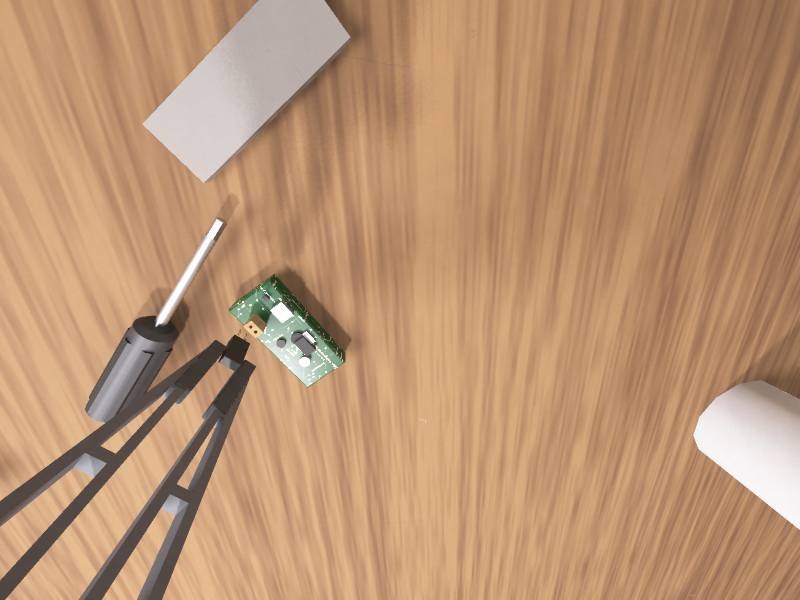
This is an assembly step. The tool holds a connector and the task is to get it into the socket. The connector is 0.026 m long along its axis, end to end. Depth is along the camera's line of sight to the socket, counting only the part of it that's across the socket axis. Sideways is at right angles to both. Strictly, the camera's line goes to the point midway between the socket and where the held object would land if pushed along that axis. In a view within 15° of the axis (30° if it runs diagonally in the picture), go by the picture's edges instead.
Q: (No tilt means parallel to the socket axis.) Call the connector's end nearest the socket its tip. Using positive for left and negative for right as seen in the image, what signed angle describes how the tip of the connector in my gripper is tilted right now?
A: 5°
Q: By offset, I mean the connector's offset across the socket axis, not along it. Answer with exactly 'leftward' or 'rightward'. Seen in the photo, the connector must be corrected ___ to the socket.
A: rightward
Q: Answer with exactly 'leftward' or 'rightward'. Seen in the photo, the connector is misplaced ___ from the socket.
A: leftward
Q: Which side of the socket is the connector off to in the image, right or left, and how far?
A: Left, 3 mm
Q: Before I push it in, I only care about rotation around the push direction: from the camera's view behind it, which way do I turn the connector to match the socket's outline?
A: Clockwise
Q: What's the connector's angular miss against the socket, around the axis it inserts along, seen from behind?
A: 12 degrees counterclockwise
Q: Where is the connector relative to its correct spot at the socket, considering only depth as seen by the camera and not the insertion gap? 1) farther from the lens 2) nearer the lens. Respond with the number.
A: 2
